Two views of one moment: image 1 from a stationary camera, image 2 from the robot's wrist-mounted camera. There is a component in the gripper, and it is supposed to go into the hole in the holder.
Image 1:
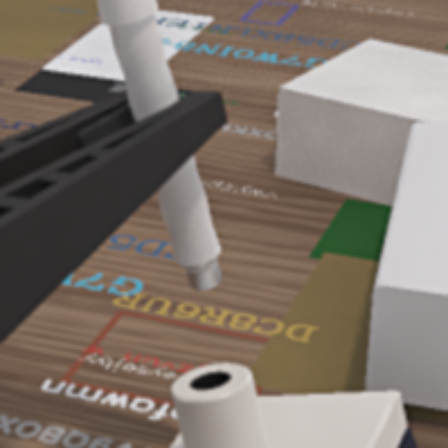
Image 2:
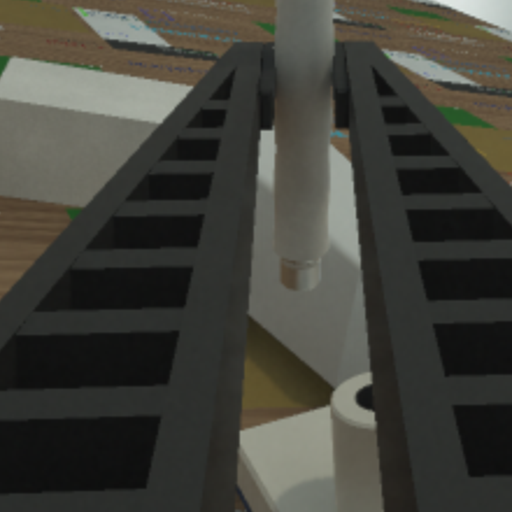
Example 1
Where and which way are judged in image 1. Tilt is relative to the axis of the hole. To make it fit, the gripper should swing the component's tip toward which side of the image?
Left
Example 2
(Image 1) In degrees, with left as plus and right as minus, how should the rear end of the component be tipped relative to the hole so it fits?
-2°
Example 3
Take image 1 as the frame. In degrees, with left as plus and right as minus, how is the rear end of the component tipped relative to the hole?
+2°
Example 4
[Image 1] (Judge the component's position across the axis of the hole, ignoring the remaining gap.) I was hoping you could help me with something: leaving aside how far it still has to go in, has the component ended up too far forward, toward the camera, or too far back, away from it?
back
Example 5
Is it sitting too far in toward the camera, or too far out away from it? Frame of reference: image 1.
Too far out away from it
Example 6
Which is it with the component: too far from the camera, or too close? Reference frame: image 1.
Too far from the camera, 17.1 mm.
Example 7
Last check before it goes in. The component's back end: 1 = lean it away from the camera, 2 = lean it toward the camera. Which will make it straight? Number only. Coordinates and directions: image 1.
1
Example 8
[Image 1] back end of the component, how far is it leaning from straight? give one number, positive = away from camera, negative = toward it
-8°
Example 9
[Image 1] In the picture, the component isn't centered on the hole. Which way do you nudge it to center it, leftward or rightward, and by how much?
Leftward, 3.1 mm
